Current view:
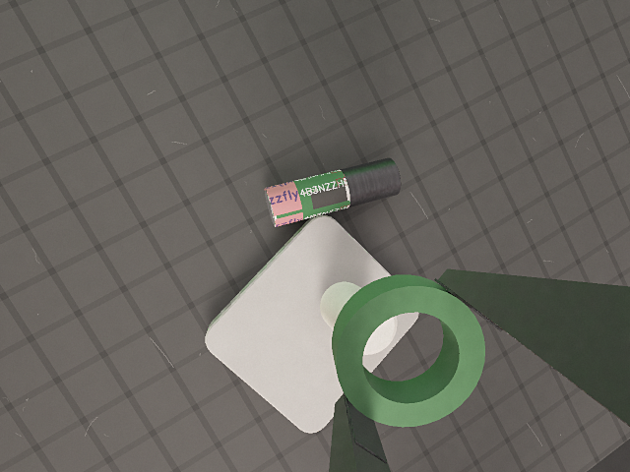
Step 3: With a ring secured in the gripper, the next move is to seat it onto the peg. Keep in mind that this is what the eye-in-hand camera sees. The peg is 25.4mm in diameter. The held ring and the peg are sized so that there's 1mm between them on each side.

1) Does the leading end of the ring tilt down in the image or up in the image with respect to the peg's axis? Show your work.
Leading end at x=399, y=340
10 mm back along its center line: x=409, y=356
If it were straight, that would be at x=414, y=350
The difference has a component of 5.6 px down in the image
At about 3.5 px/mm, that's 5.6 / 3.5 = 1.6 mm
Its rear end leans asin(1.6 / 10) = 9° that way, so its leading end points up in the image
Answer: Up
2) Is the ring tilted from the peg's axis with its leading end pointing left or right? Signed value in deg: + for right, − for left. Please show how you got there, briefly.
Leading end at x=399, y=340
10 mm back along its center line: x=409, y=356
If it were straight, that would be at x=414, y=350
The difference has a component of 4.0 px left
At about 3.3 px/mm, that's 4.0 / 3.3 = 1.2 mm
Its rear end leans asin(1.2 / 10) = 7° that way, so its leading end points right
Answer: 7
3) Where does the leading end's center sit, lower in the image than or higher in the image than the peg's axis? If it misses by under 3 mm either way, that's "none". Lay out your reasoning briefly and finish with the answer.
Leading end at x=399, y=340, peg at x=370, y=325
Gap along the axis ≈ 39.7 mm
Pushed straight on, it lands at x=361, y=313
Its miss has a component of 13.1 px up in the image
Scale that way ≈ 2.4 px/mm
Offset = 13.1 / 2.4 = 5.5 mm
Answer: Higher
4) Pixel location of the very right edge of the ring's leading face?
x=466, y=340
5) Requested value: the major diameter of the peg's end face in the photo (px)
52
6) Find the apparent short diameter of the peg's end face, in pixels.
48
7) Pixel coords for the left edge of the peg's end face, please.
x=345, y=327
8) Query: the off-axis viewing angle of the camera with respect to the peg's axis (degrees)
23
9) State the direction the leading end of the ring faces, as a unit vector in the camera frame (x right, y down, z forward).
[-0.06, -0.17, 0.98]
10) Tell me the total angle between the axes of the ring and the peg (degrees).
12
